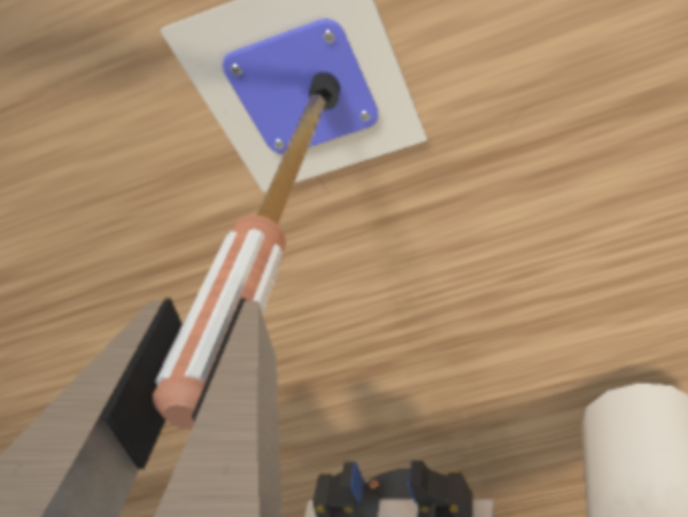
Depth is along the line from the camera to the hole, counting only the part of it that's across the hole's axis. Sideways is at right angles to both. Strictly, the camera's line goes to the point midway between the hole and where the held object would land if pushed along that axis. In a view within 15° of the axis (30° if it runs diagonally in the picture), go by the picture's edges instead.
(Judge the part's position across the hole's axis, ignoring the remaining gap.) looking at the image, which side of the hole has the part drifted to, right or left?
left
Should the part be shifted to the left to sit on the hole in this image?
No
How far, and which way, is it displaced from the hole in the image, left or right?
1.8 mm left
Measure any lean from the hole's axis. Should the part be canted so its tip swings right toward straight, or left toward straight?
Left
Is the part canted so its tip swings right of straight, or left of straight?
Right
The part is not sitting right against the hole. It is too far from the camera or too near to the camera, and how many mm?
Too near to the camera, by 1.9 mm.
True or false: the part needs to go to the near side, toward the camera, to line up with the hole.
False
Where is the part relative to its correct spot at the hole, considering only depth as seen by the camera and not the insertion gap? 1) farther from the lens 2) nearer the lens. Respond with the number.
2
